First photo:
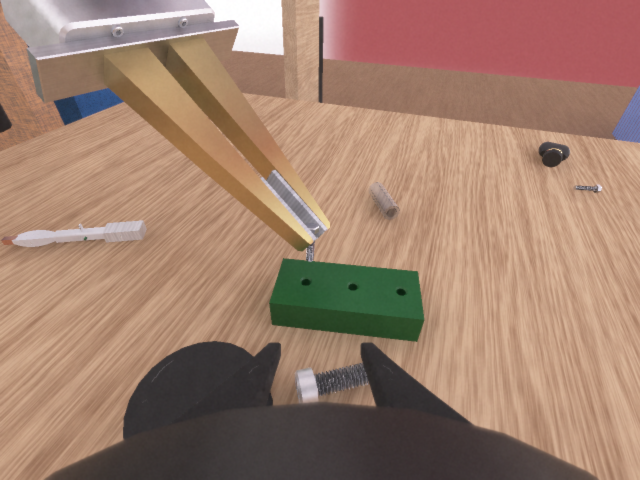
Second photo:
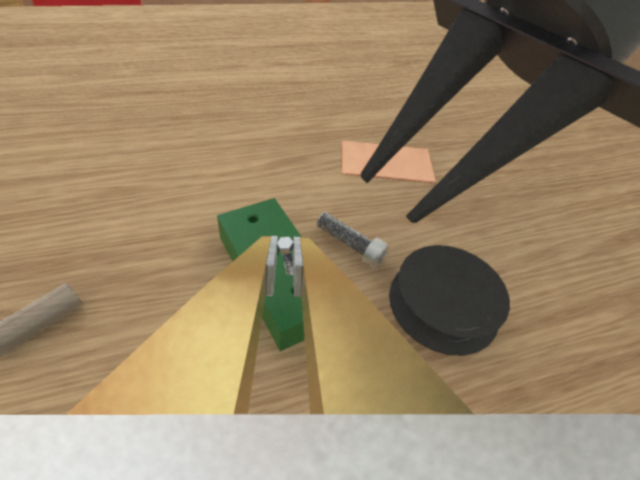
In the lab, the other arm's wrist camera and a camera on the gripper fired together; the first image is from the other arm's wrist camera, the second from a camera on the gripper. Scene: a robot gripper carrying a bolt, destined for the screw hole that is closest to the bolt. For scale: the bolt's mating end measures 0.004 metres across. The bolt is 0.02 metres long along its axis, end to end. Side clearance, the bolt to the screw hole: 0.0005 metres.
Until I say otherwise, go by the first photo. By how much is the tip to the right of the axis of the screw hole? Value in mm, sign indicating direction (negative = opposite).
2
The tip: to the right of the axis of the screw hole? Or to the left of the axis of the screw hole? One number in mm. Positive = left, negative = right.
-2
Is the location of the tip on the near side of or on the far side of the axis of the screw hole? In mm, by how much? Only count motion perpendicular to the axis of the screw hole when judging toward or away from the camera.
3 mm to the far side
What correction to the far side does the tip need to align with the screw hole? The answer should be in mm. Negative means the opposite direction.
-3
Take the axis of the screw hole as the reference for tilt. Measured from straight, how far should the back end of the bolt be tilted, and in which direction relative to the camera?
8°, toward the camera
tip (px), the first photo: (309, 259)
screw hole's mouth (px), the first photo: (306, 281)
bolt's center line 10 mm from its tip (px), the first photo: (310, 243)
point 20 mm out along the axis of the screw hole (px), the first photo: (305, 253)
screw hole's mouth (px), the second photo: (297, 289)
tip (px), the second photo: (290, 271)
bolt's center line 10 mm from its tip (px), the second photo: (287, 257)
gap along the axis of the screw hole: 13 mm
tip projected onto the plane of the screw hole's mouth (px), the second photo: (289, 289)
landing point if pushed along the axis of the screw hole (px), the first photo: (309, 277)
